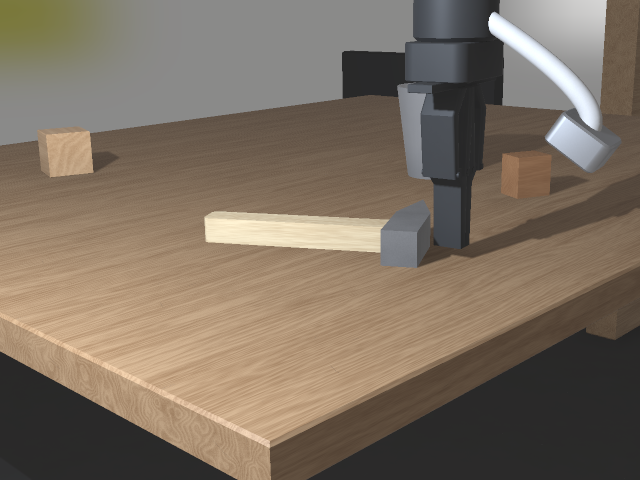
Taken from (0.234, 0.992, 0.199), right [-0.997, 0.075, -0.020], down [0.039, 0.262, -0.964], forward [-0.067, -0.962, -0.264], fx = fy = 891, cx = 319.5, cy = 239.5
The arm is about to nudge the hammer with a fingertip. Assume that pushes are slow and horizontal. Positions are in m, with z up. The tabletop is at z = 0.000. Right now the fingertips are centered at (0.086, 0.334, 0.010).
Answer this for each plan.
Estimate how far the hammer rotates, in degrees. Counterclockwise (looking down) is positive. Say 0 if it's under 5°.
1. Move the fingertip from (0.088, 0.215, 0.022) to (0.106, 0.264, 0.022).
0
